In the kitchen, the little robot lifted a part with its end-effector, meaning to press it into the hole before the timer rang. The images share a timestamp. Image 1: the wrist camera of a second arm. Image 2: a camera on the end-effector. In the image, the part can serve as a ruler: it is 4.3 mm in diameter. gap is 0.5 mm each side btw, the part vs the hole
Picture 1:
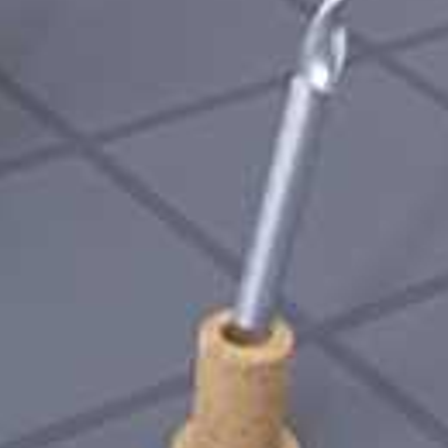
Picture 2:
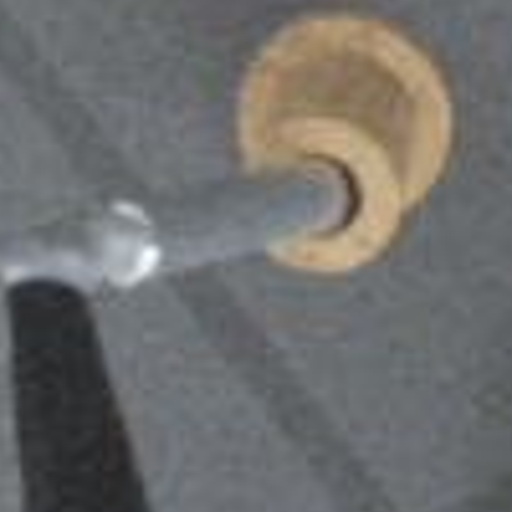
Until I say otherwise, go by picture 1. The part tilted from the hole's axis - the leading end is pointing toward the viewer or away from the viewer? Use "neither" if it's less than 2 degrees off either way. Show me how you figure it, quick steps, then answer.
If it were straight, the part would be seen about 55° from end-on
It's seen about 75° from end-on
Its tail end leans 75 - 55 = 20° away from the viewer, so its leading end points toward the viewer
Final answer: toward
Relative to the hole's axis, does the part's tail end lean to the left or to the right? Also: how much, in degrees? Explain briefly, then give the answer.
Leading end at (251, 327)
30 mm back along its center line: (327, 32)
If it were straight, that would be at (273, 57)
The difference has a component of 52.4 px to the right
At about 10.64 px/mm, that's 52.4 / 10.64 = 4.9 mm
Its tail end leans asin(4.9 / 30) = 9° that way, so its leading end points to the left
Final answer: right, 9 degrees
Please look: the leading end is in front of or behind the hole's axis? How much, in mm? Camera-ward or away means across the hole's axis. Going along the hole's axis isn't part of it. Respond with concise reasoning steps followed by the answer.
Picture 1: leading end at (251, 327), hole at (246, 333)
Picture 2: leading end at (316, 193), hole at (318, 196)
Let g be the gap along the axis, d the offset away from picture 1's camera, and s the offset to the right in picture 1
s ≈ 0.4 mm
In picture 1 it looks 0.7 mm out along the axis: 0.82 g + 0.57 d = 0.7
In picture 2 it looks -0.2 mm across the axis (right is positive): -0.96 d - 0.28 s = -0.2
Solving: g = 0.8 mm, d = 0.1 mm
Final answer: behind, 0.1 mm
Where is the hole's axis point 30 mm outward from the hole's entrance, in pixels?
(268, 64)
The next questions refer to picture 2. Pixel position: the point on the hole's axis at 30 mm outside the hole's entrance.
(257, 382)
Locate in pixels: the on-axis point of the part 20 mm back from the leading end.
(162, 232)
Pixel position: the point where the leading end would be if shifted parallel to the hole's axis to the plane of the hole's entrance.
(317, 189)
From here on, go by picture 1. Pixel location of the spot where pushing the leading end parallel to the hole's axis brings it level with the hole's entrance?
(250, 333)
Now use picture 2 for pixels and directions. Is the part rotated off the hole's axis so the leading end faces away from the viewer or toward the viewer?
away
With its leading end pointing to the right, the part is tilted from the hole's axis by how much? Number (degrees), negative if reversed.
+21
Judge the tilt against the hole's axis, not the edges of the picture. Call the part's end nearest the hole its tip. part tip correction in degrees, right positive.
-21
